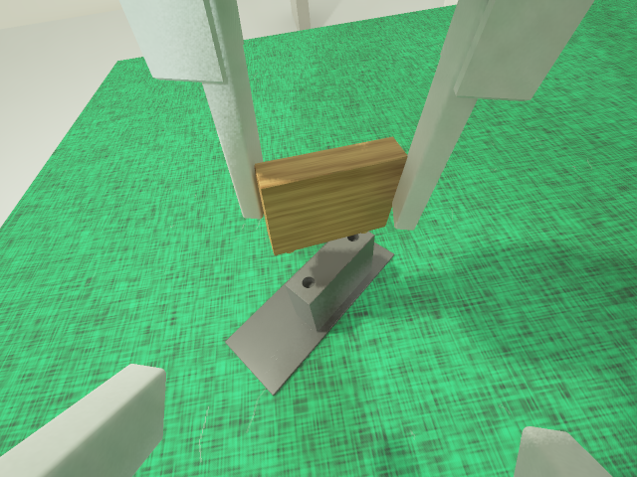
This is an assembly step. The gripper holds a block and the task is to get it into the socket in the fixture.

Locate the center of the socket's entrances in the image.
(331, 258)
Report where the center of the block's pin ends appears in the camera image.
(326, 238)
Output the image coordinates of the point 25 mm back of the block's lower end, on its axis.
(329, 207)
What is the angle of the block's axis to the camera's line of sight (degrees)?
35 degrees
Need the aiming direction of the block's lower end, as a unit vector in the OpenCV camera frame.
[-0.02, 0.58, 0.82]
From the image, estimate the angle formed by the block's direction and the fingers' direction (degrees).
0 degrees
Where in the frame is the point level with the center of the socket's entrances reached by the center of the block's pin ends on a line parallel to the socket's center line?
(329, 261)
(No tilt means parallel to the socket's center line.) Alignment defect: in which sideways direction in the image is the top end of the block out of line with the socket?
Right
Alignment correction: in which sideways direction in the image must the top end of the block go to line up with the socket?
Left
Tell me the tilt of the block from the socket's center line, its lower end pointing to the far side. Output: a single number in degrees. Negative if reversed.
2
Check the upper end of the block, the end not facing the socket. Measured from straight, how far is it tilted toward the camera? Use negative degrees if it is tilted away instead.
2°
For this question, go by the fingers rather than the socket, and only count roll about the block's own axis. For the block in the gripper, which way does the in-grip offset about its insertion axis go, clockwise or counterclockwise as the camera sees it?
counterclockwise
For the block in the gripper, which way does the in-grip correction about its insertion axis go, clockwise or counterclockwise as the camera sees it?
clockwise
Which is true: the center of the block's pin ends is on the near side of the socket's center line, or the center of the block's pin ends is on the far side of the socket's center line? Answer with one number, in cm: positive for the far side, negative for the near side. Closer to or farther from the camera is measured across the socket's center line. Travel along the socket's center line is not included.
-0.23
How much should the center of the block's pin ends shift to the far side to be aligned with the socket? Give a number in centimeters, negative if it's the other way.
0.23
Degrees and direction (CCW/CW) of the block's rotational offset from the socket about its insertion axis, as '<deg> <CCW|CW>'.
30 CW
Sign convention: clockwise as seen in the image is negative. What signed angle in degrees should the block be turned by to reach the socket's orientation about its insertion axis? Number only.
30
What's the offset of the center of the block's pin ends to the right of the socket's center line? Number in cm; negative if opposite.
-0.16
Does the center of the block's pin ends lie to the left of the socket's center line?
Yes
